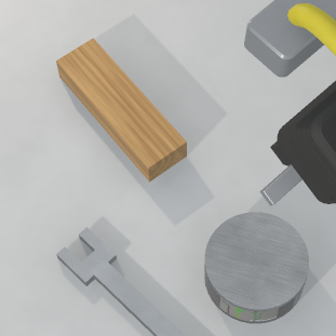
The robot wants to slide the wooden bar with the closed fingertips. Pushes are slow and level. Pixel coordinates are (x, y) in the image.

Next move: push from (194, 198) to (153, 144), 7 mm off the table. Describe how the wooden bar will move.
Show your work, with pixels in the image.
In the image, it goes mostly up.
The center of mass is at (120, 108).
The push's line passes through the center of mass.
Pushing up, through the center of mass, slides it with almost no turn.
Answer: It slides along with almost no turn.
